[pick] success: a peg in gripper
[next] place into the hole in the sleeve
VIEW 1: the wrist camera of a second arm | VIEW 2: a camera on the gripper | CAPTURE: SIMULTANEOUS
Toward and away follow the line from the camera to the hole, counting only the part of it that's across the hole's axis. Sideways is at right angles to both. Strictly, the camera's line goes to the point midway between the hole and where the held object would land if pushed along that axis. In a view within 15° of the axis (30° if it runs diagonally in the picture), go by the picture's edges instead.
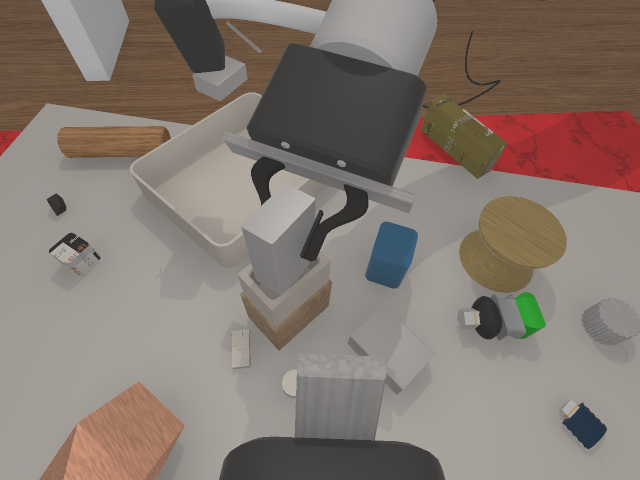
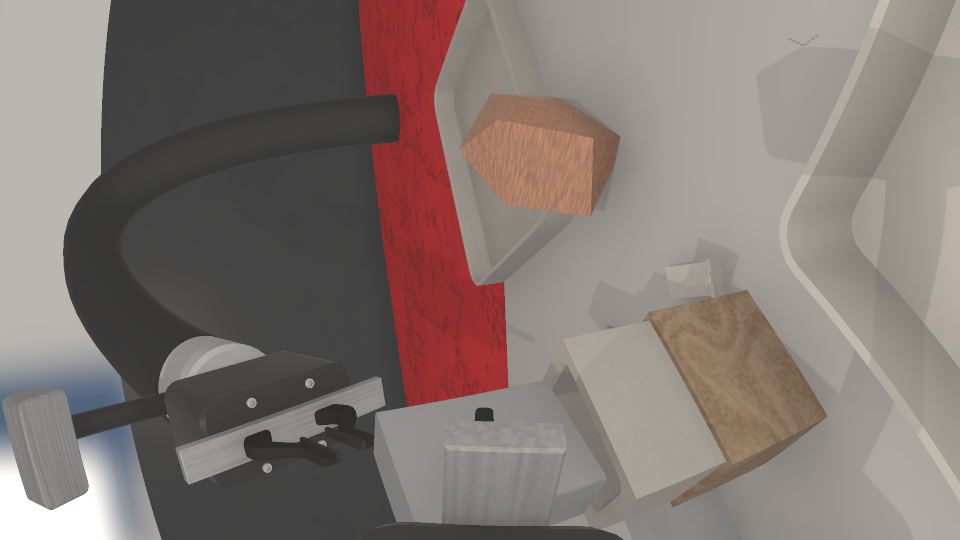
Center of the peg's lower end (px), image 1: (286, 266)
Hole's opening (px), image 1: (284, 267)
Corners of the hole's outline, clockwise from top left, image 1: (248, 274), (295, 237), (320, 260), (272, 299)
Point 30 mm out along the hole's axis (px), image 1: (282, 242)
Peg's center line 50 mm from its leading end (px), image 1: (279, 213)
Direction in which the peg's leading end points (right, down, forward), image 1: [0.00, 0.60, 0.80]
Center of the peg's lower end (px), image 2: (563, 446)
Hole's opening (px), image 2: (578, 440)
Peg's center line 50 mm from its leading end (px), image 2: (398, 488)
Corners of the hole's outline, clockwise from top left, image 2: (564, 362), (621, 488), (591, 514), (543, 400)
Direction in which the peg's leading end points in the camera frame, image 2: [0.91, -0.09, 0.40]
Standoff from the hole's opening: 4.1 mm
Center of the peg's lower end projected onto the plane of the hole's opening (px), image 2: (576, 443)
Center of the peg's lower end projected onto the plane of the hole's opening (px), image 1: (287, 269)
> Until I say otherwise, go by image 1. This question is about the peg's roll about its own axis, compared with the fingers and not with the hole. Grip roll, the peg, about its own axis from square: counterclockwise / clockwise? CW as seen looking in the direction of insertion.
Clockwise
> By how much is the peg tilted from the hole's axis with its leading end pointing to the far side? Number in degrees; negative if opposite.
-5
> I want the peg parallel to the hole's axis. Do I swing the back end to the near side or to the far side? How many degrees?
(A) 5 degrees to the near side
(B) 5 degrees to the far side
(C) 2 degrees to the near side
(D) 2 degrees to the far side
A
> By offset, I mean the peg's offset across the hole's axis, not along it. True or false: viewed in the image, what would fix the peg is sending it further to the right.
False
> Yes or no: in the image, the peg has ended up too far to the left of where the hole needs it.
No
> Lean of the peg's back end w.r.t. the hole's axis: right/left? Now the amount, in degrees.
Left, 2 degrees
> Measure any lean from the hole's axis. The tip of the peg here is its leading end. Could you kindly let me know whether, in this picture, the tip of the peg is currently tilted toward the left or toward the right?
The tip is tilted toward the right.
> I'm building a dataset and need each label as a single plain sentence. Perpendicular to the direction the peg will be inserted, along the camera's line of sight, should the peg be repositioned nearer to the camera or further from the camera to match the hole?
It should be repositioned further from the camera.
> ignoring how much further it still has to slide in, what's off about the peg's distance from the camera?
it's too close
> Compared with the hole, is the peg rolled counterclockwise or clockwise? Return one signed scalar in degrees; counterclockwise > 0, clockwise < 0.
+11
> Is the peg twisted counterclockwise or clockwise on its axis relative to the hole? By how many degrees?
Counterclockwise, 11 degrees
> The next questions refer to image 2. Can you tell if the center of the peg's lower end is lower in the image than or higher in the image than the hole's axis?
Lower
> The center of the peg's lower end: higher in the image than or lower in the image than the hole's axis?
Lower
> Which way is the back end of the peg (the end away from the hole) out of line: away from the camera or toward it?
Toward it
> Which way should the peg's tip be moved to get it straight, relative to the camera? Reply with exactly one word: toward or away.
toward
